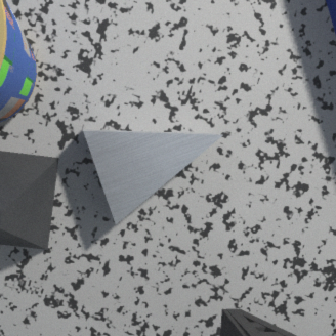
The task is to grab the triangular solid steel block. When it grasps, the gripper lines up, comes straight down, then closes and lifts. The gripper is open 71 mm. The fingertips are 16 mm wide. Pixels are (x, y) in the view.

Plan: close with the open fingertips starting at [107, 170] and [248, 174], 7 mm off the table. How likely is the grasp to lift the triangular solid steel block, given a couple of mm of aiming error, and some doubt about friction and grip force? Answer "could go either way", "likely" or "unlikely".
unlikely
